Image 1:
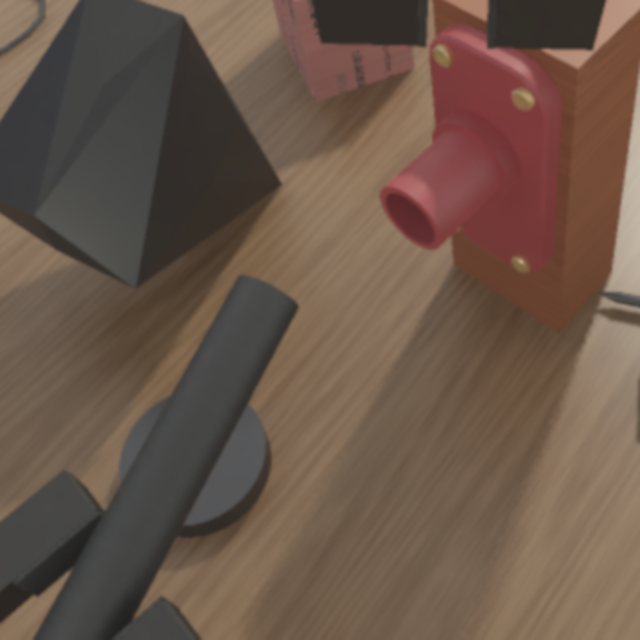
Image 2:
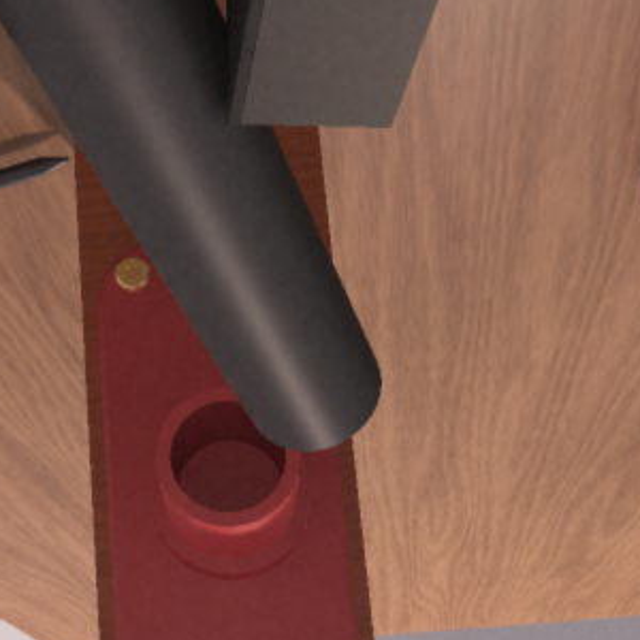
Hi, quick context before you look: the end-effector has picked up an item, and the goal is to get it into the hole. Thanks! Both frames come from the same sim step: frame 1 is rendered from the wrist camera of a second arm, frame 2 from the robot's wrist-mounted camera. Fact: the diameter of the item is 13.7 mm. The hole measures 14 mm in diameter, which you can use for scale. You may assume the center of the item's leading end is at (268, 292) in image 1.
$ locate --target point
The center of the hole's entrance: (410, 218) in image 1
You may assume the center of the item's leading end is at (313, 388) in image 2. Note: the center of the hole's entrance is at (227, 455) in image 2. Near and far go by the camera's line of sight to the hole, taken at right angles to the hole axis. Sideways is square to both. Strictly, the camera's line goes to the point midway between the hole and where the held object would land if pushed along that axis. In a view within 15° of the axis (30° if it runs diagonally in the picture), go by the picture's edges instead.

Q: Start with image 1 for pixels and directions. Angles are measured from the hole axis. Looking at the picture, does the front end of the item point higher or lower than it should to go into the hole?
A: higher
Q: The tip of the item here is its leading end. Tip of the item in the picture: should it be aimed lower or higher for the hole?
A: lower
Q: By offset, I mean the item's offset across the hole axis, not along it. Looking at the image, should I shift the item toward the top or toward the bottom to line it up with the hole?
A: Shift it toward the bottom of the image.
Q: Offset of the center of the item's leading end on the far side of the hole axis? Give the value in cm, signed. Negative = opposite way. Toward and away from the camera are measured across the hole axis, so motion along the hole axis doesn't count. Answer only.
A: 0.26
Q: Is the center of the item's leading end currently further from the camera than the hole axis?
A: Yes
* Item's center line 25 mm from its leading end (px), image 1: (206, 405)
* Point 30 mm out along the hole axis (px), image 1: (310, 313)
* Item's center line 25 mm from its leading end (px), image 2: (244, 261)
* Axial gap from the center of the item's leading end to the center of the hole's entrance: 3.26 cm
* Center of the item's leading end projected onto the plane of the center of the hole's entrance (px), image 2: (304, 468)
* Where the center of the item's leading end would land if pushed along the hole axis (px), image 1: (377, 192)
